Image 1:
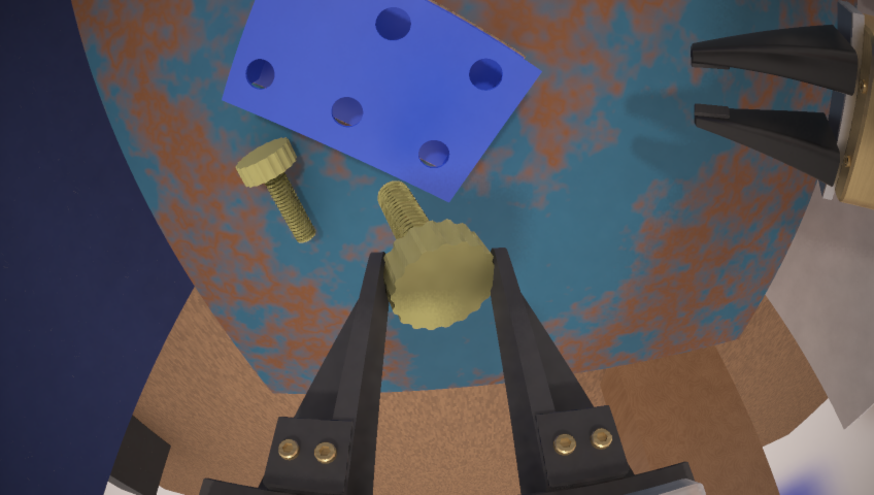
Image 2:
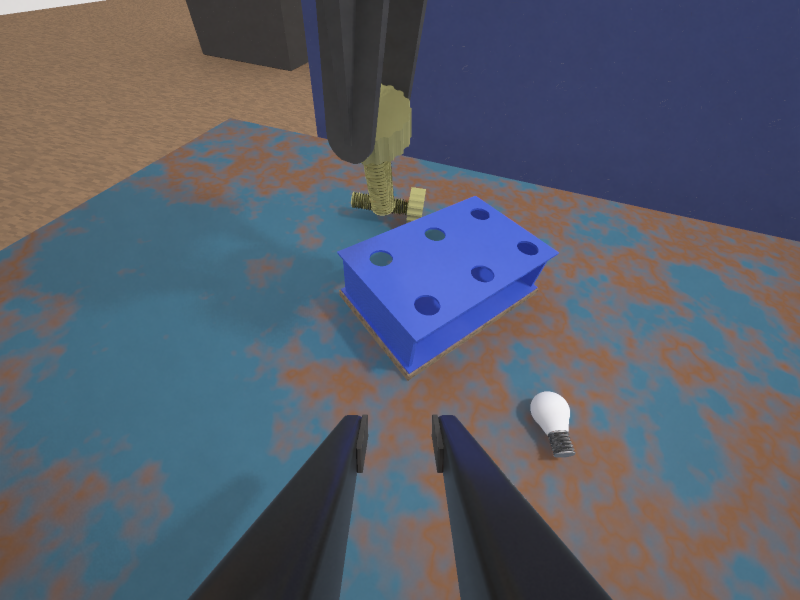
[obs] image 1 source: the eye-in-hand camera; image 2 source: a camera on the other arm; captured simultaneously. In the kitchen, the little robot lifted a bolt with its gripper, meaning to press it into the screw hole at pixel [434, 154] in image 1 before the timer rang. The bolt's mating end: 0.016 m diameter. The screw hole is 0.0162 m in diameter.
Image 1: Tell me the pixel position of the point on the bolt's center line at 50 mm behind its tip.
[427, 256]
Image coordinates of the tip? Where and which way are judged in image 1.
[393, 195]
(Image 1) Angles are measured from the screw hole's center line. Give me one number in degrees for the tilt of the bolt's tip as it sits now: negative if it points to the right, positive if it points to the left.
+19°
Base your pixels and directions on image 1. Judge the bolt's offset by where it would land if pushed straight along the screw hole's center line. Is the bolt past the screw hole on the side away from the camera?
Yes
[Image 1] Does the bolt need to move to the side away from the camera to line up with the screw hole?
No
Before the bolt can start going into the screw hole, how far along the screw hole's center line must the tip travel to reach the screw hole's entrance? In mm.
26.3 mm
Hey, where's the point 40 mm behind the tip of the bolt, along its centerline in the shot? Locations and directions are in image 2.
[376, 159]
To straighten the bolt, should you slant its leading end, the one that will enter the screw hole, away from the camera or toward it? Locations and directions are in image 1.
toward
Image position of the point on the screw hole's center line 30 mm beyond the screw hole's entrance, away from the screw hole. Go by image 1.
[434, 181]
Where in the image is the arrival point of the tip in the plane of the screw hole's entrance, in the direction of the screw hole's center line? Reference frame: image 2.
[381, 237]
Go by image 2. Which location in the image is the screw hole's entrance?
[381, 258]
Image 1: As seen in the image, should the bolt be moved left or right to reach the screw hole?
Right
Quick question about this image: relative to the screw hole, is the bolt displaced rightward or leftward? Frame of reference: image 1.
It's displaced leftward.
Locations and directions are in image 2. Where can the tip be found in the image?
[382, 206]
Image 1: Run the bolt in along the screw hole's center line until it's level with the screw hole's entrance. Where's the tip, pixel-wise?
[397, 170]
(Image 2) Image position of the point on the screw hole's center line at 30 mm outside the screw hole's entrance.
[382, 221]
